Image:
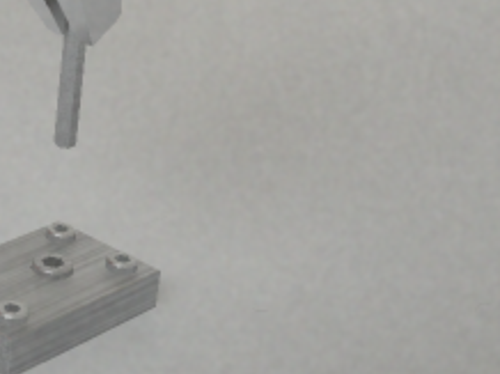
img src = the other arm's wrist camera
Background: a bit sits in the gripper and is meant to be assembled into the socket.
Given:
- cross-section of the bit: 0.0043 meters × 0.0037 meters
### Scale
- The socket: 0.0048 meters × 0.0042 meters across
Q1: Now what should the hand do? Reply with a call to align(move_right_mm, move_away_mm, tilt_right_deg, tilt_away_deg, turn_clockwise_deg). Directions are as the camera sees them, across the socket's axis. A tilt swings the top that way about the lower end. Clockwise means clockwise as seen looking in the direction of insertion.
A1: align(0.0, 0.0, 0, 0, 0)
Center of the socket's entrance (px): (53, 262)
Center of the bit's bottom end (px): (64, 144)
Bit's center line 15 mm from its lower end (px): (72, 70)
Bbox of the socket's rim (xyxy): [41, 256, 64, 267]
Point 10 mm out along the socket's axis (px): (57, 216)
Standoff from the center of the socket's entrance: 25.2 mm
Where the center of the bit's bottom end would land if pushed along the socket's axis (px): (53, 262)
